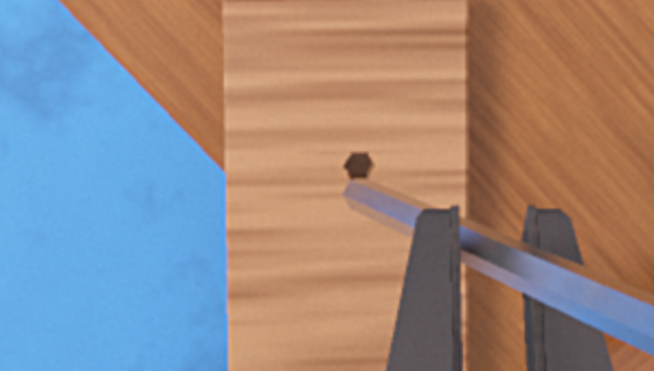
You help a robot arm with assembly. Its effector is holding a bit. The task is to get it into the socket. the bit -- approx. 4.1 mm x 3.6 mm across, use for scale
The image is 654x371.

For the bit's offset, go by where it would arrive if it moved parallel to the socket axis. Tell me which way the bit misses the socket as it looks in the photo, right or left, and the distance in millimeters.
Left, 1.5 millimeters

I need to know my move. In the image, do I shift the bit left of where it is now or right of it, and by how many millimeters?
Right of it, 1.5 mm

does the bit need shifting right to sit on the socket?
yes

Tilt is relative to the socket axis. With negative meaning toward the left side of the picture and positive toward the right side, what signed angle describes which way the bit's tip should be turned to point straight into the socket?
+15°

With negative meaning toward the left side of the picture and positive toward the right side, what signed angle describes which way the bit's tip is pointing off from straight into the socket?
-15°

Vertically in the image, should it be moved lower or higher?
Lower

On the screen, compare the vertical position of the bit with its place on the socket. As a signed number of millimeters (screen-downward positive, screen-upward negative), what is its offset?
-0.6 mm

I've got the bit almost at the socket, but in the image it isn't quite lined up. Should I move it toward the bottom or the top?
bottom
